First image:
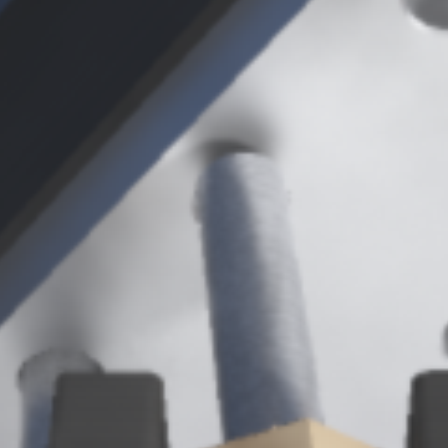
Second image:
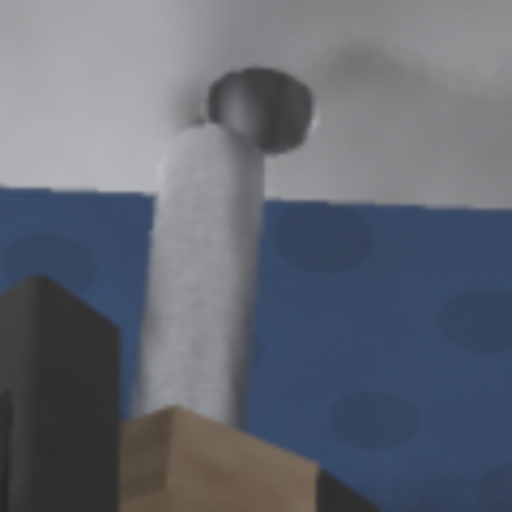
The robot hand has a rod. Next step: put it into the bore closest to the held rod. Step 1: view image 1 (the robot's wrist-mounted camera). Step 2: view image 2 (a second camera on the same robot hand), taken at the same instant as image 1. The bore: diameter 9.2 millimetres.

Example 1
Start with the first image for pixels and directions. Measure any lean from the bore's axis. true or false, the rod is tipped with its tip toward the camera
true
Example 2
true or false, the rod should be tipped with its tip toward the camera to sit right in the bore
false
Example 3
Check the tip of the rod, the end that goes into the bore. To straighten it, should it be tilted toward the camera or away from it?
Away from it
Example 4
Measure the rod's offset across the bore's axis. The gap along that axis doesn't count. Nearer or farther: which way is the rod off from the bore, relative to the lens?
Nearer
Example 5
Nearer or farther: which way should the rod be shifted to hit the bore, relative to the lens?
Farther
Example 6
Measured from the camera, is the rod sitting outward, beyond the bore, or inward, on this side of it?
Inward
